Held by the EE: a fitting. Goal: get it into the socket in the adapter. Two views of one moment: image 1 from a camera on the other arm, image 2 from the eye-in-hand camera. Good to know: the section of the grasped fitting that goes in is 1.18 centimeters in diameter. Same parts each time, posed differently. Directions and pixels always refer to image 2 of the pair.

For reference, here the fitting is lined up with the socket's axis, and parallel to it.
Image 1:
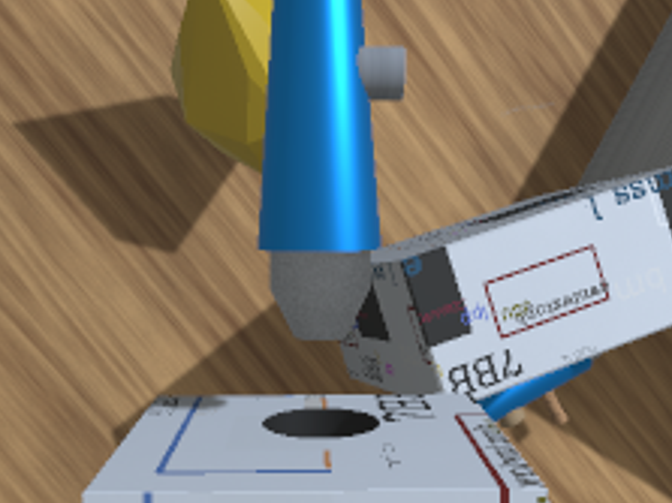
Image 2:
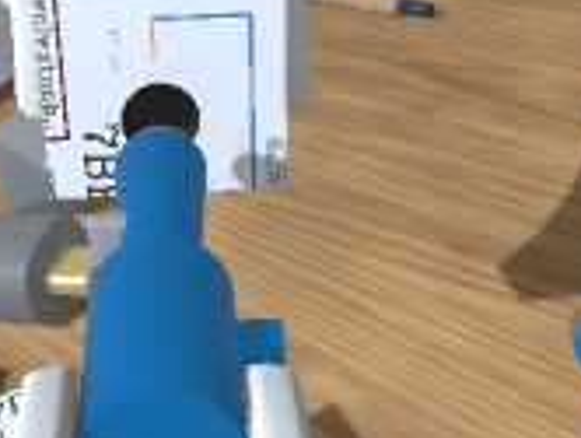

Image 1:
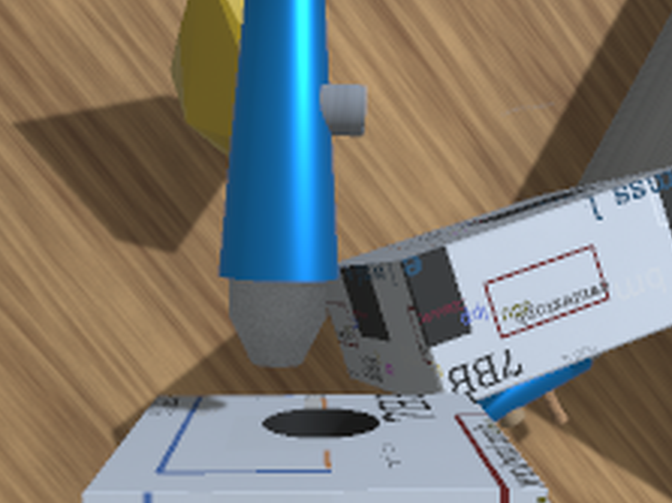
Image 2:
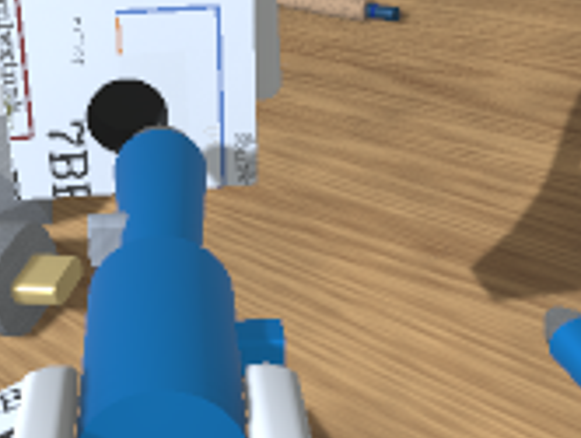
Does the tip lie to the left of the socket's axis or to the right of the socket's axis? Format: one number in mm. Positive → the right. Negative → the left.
5

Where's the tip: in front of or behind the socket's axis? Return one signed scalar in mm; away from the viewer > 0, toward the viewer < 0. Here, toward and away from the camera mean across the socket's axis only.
2

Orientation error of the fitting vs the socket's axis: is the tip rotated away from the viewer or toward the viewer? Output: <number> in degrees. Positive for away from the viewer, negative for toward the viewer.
-1

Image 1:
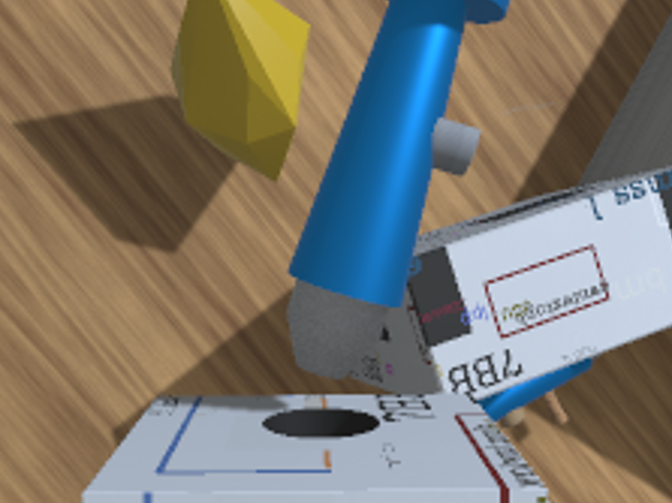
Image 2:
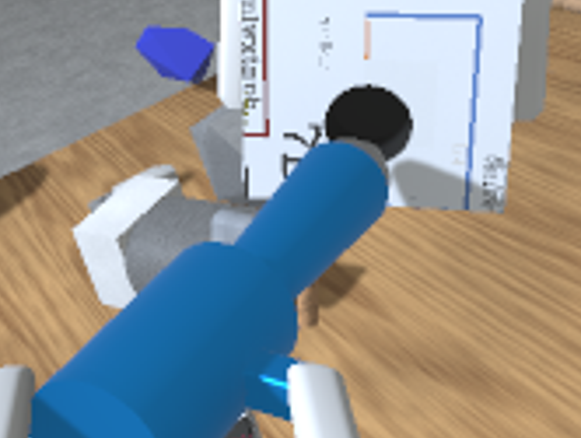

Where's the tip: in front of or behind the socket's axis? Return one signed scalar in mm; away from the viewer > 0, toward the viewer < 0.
3

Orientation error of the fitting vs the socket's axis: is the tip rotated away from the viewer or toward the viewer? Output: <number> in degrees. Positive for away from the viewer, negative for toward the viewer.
-1
